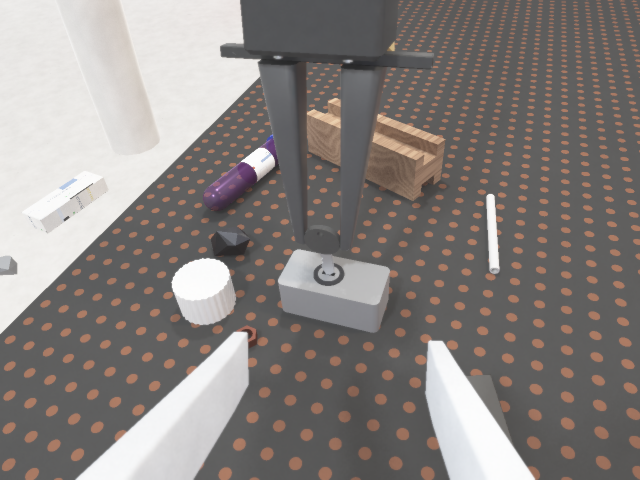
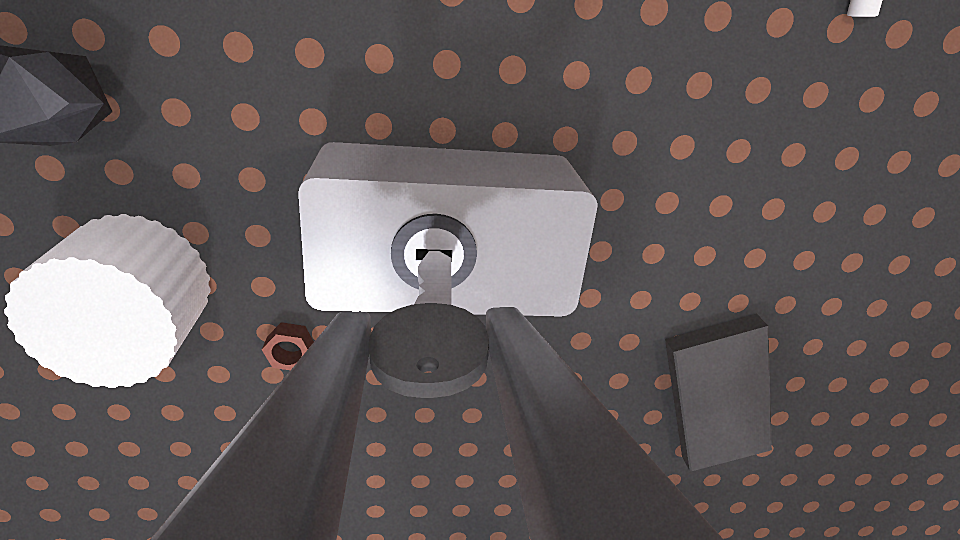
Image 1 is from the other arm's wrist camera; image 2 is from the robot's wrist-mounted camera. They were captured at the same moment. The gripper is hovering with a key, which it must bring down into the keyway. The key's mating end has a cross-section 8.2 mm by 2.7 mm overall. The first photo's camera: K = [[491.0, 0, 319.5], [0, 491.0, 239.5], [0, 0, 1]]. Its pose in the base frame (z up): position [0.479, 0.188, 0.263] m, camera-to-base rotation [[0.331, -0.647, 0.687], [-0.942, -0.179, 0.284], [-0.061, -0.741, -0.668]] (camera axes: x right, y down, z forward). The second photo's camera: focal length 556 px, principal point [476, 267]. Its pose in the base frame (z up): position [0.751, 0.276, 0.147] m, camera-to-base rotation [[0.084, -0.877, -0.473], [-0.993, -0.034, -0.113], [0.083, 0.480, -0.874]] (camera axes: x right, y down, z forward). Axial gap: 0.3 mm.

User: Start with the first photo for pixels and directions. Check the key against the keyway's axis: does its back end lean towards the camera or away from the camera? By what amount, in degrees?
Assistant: 4° towards

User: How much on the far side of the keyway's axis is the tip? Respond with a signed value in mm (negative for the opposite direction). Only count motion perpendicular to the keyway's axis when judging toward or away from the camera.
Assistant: 0

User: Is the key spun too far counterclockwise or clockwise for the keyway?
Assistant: Counterclockwise

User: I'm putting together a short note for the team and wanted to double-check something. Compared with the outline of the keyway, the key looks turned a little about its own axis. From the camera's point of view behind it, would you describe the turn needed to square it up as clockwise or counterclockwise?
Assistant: Clockwise

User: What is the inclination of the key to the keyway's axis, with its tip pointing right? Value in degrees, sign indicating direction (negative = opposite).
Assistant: 4

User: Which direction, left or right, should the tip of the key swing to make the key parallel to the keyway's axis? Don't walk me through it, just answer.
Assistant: left
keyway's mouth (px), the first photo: [328, 273]
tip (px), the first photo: [328, 273]
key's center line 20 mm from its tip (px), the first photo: [325, 252]
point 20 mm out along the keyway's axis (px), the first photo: [327, 251]
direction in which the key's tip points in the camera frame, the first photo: [0.13, 0.68, 0.72]
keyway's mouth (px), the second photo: [434, 255]
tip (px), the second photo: [434, 255]
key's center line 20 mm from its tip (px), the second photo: [431, 307]
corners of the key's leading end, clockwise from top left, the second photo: [429, 251], [439, 251], [439, 260], [429, 260]
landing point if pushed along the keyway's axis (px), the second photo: [434, 255]
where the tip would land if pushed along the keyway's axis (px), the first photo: [328, 273]

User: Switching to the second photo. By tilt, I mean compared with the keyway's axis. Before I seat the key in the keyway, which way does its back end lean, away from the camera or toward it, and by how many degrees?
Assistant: Away from the camera, by 5 degrees.
